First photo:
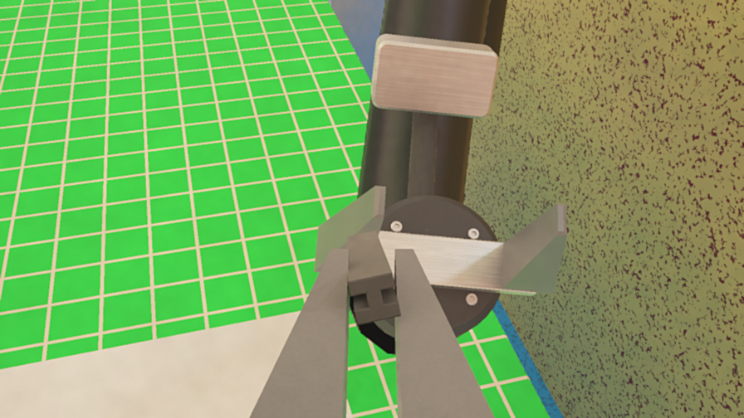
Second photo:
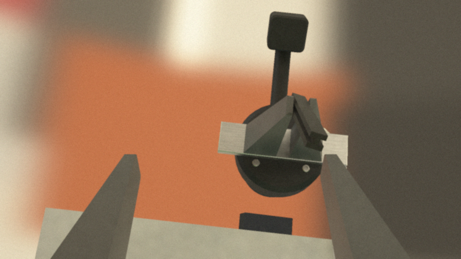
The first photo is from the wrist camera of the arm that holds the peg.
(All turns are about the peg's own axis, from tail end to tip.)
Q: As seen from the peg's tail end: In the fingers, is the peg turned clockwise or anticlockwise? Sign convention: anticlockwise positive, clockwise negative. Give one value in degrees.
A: 12
